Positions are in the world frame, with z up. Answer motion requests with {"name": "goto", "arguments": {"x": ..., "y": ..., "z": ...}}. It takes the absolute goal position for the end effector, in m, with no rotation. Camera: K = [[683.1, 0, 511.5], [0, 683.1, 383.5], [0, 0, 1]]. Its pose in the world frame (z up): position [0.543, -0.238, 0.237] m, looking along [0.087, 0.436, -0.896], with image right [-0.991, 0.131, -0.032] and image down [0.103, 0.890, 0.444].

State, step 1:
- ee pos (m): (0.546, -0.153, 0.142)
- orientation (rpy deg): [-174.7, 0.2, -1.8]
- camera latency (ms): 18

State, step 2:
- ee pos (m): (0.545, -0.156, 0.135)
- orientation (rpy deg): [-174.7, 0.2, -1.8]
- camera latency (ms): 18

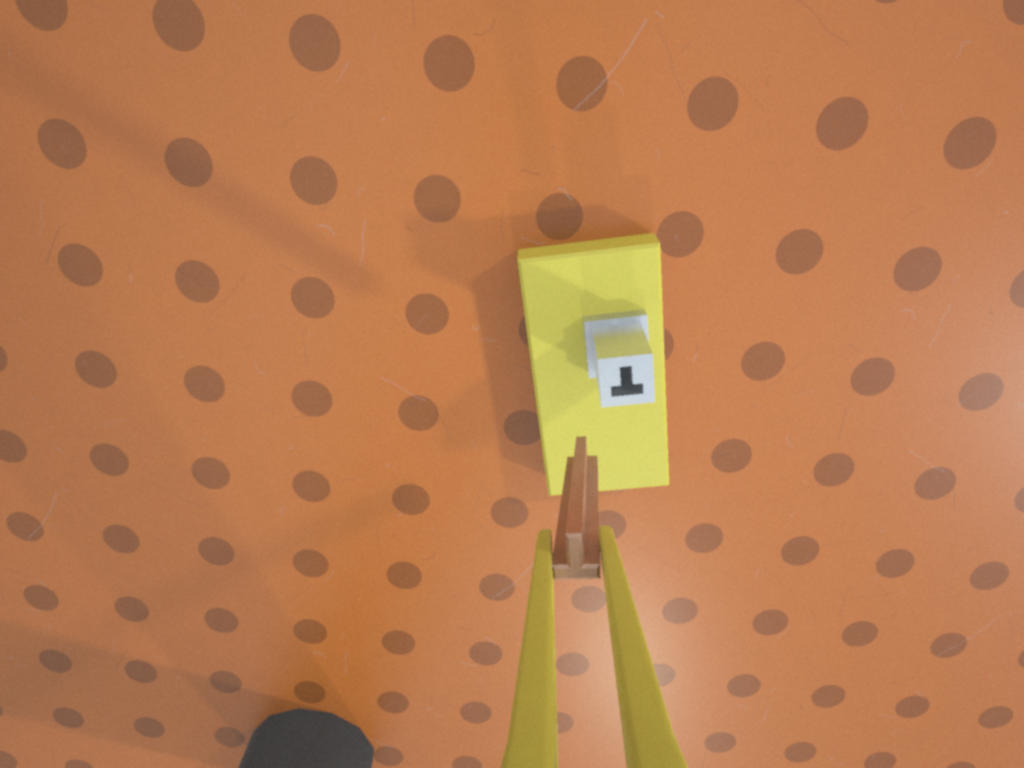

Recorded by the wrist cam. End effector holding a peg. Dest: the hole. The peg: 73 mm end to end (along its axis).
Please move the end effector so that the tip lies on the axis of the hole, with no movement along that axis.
{"name": "goto", "arguments": {"x": 0.531, "y": -0.173, "z": 0.135}}
